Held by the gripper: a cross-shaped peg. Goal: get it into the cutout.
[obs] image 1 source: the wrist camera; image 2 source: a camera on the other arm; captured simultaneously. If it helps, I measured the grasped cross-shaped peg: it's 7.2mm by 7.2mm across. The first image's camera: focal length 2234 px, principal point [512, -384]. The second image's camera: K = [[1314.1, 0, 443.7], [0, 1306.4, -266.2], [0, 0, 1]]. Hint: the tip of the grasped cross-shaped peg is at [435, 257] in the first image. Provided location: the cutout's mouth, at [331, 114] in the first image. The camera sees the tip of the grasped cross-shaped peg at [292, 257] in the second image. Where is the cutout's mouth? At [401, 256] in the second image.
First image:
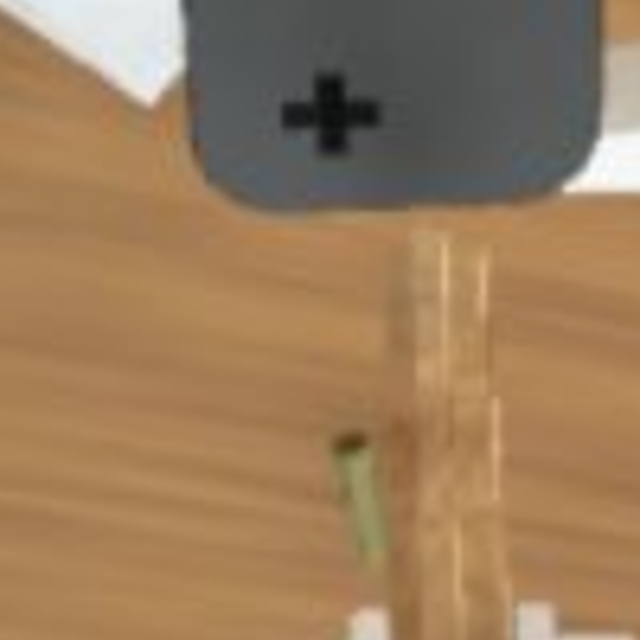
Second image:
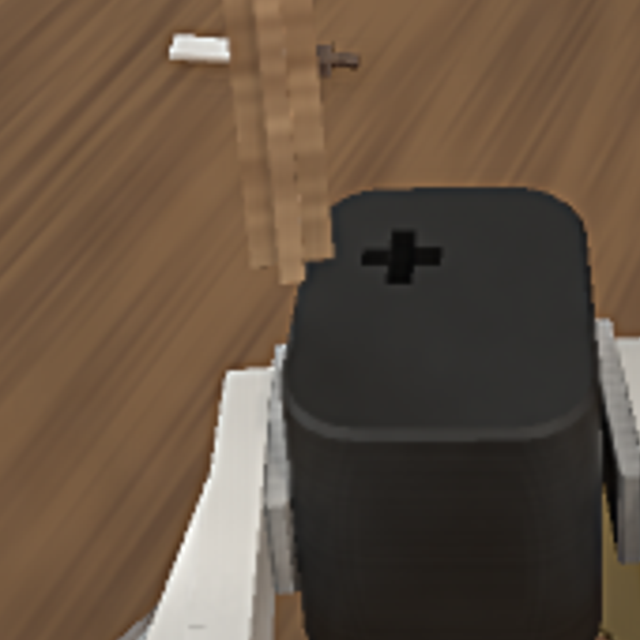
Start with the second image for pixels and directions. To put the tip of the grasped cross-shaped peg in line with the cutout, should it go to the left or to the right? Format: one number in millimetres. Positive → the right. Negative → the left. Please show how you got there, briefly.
Tip at [292, 257], cutout at [401, 256]
Gap along the axis ≈ 6.3 mm
Pushed straight in, it lands at [297, 315]
Its miss has a component of 108.1 px to the left
Scale that way ≈ 10.86 px/mm
Offset = 108.1 / 10.86 = 10.0 mm
Answer: 10.0

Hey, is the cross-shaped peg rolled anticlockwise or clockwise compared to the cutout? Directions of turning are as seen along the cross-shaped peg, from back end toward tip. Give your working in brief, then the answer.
Across its tip, its midline runs from [251, 262] to [332, 252]
Matched to the cutout, that would run from [252, 258] to [332, 257]
So it's rolled about 10° anticlockwise
Answer: anticlockwise

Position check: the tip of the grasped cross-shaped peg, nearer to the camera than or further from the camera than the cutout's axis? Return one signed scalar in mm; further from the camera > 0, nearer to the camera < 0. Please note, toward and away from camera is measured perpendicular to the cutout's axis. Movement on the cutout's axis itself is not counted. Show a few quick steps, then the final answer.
The second image: tip at [292, 257], cutout at [401, 256]
The first image: tip at [435, 257], cutout at [331, 114]
Let g be the gap along the axis, d the offset away from the second image's camera, and s the offset to the right in the second image
s ≈ -10.0 mm
In the second image it looks 0.7 mm out along the axis: 0.78 g + 0.63 d + 0.03 s = 0.7
In the first image it looks 8.2 mm across the axis (right is positive): -0.98 d - 0.22 s = 8.2
Solving: g = 6.2 mm, d = -6.1 mm
Answer: -6.1

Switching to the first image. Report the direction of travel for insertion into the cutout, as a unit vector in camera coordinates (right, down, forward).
[-0.06, -0.37, 0.93]

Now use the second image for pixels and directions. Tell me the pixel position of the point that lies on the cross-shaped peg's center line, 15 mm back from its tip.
[278, 111]

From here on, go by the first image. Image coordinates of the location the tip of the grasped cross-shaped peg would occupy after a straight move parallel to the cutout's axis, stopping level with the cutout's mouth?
[433, 206]
